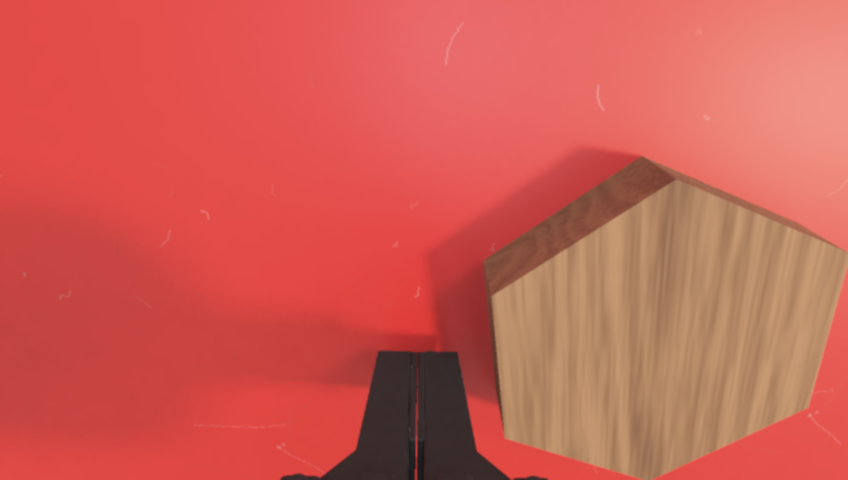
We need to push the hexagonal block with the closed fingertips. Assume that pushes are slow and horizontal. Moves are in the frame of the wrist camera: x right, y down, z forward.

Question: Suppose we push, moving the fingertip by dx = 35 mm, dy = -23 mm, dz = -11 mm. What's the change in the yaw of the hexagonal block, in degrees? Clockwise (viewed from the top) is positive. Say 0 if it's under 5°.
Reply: 16
